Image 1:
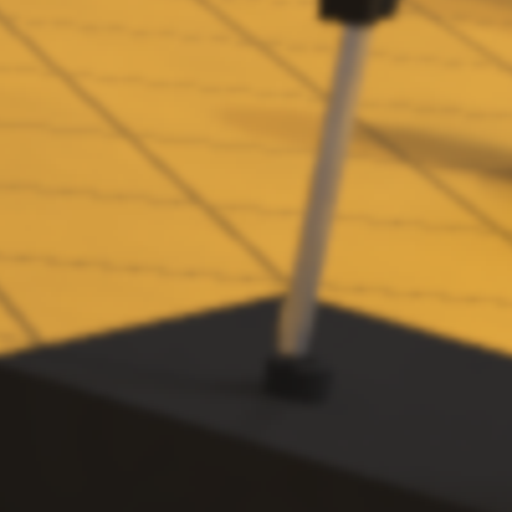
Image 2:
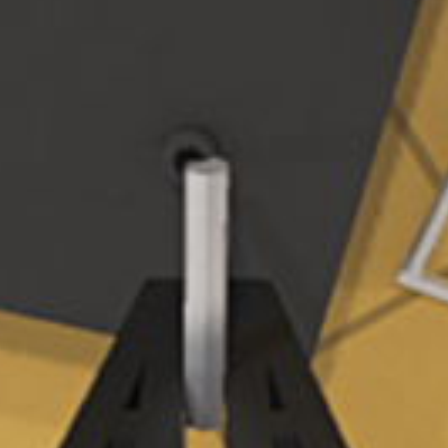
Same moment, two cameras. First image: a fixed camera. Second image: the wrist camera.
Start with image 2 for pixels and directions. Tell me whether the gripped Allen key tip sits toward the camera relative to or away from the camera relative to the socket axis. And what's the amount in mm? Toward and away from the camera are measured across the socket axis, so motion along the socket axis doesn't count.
Away, 0.4 mm
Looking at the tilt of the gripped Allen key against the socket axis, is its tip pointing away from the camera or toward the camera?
Away
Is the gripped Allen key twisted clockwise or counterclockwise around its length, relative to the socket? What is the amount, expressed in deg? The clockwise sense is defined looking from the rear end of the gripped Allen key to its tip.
Can't tell exactly from this view: somewhere between 4.0 degrees counterclockwise and 35.0 degrees counterclockwise. I'd look again from closer, or from another side.
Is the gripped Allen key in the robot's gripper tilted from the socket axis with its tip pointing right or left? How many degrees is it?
Right, 0.9 degrees
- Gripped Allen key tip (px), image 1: (289, 352)
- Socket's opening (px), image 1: (300, 359)
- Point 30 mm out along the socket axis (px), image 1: (348, 70)
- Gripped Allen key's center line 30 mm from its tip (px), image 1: (349, 64)
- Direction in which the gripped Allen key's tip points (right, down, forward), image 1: [-0.16, 0.96, 0.23]
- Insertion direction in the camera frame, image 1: [-0.12, 0.97, 0.23]
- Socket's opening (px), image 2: (189, 162)
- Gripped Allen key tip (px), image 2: (216, 169)
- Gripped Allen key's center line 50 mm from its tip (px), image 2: (205, 389)
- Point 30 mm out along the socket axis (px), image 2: (181, 282)
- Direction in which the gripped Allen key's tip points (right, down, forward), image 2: [-0.02, -0.21, 0.98]
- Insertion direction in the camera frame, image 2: [-0.04, -0.25, 0.97]
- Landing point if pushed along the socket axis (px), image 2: (216, 166)
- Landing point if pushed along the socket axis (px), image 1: (288, 363)
